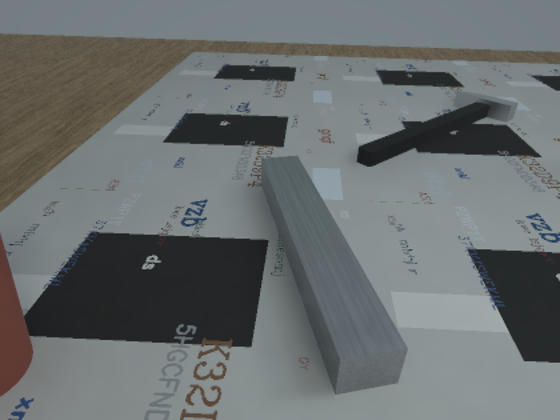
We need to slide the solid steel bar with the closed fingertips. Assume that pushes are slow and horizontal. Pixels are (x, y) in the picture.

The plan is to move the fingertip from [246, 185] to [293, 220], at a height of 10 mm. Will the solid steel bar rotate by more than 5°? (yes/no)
yes
